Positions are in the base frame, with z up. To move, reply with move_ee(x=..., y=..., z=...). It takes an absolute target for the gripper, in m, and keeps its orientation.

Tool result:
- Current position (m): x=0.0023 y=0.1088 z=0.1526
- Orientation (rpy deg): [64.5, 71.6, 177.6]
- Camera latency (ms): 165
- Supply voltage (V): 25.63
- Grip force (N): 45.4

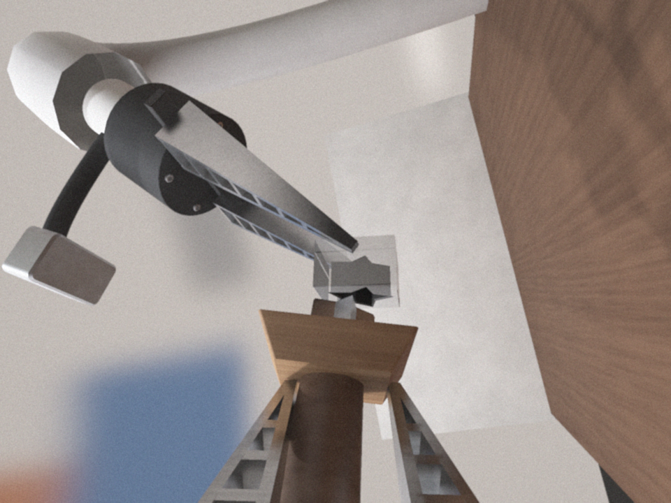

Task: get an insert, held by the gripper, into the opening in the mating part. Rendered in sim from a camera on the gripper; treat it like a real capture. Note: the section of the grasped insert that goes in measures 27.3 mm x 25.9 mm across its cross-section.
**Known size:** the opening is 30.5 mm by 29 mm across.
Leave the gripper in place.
move_ee(x=0.0023, y=0.1088, z=0.1526)
